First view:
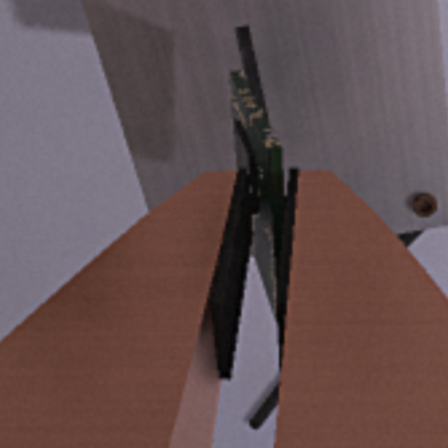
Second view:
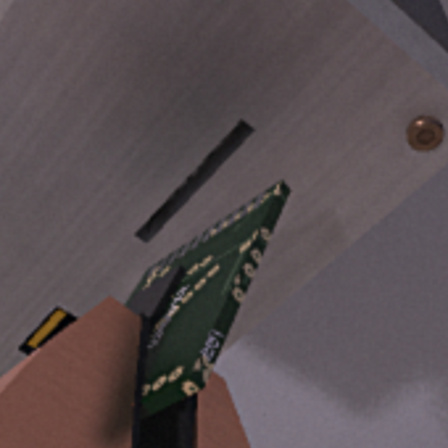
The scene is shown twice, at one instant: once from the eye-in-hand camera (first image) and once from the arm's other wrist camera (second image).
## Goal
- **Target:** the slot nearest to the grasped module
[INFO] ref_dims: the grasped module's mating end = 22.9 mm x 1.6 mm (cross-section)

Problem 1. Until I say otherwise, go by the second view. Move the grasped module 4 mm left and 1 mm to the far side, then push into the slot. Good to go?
No. Tilt the grasped module's back end 13° right, pivoting on its leading end. Roll it 8° counterclockwise, as seen from its back end. Then make that move, and guide it straight in.
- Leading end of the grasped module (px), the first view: (239, 144)
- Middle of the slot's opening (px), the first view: (256, 96)
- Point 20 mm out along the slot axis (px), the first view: (252, 154)
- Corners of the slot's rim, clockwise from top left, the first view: (234, 27), (248, 25), (277, 159), (264, 161)
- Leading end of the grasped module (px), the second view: (215, 231)
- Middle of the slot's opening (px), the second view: (191, 185)
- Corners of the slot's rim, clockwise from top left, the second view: (241, 118), (255, 129), (146, 243), (133, 235)
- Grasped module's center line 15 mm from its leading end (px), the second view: (174, 304)
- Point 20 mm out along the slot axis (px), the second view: (174, 282)
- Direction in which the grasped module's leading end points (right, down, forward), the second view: [0.27, -0.55, 0.79]
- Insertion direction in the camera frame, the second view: [0.06, -0.62, 0.78]
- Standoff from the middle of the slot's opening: 11 mm
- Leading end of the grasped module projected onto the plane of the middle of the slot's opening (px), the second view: (220, 183)
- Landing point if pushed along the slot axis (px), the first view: (243, 114)
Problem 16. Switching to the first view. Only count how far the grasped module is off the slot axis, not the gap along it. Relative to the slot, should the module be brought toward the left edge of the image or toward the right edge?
It should be brought toward the right edge.
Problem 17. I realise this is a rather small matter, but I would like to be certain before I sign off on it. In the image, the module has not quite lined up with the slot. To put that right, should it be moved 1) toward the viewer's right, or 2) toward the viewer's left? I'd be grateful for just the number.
1
